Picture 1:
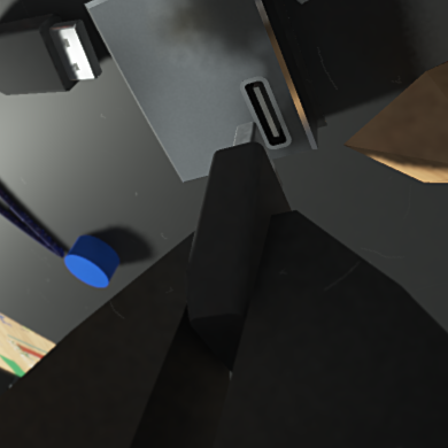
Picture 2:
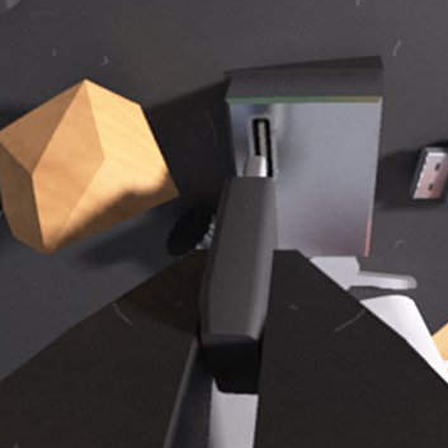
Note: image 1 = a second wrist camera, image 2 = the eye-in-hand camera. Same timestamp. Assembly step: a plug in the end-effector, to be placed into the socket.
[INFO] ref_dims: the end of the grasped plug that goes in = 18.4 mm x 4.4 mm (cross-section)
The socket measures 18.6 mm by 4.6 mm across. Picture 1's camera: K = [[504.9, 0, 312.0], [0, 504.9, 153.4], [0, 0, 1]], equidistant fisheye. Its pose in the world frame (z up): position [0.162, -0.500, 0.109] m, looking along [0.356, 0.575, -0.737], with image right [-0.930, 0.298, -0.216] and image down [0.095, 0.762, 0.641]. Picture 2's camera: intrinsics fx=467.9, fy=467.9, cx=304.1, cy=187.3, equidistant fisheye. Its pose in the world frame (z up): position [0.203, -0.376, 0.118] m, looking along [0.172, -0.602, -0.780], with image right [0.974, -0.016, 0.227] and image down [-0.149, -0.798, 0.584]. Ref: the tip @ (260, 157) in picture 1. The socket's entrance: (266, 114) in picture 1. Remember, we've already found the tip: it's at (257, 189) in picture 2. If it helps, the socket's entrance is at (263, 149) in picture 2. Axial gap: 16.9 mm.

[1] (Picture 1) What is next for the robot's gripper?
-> It's lined up and straight, so slide it straight in.

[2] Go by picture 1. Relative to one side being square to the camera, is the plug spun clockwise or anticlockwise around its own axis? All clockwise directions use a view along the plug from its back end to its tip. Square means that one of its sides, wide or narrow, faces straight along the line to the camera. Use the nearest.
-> anticlockwise

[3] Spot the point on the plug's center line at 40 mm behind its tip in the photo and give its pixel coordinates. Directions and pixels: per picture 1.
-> (242, 313)

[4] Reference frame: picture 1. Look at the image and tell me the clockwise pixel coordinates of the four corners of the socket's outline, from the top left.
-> (243, 84), (261, 79), (287, 142), (270, 146)

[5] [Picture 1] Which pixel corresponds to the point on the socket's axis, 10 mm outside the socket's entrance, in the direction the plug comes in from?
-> (263, 138)

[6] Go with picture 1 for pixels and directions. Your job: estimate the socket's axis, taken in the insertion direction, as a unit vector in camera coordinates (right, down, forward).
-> [0.00, -0.60, 0.80]

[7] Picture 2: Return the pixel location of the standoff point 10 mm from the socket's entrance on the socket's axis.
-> (259, 171)

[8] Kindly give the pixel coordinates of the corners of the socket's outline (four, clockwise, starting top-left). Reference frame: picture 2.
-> (251, 118), (269, 117), (273, 178), (256, 178)

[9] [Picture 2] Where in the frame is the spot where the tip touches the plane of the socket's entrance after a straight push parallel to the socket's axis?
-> (262, 149)

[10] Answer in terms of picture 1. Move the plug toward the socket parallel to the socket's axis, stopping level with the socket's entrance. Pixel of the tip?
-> (266, 114)
